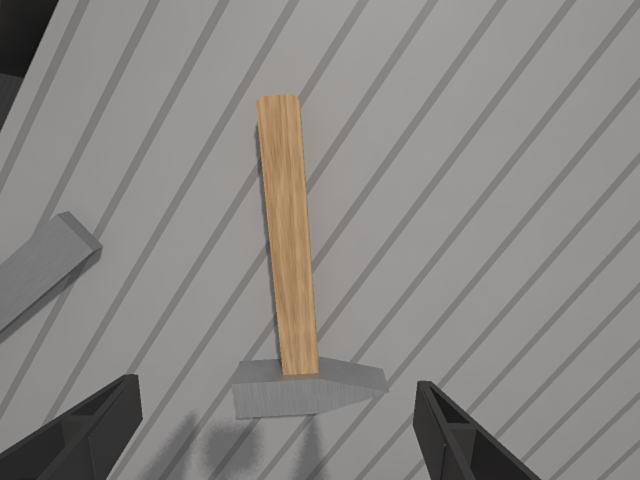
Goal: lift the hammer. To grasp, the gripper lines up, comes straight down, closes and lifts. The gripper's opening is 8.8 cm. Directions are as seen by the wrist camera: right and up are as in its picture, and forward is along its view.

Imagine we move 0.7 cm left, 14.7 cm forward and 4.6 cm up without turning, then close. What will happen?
It swings in the fingers, since they grip too far from its center of mass.

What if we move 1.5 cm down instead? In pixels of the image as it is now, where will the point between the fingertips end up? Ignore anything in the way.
(278, 447)

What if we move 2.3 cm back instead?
(268, 437)
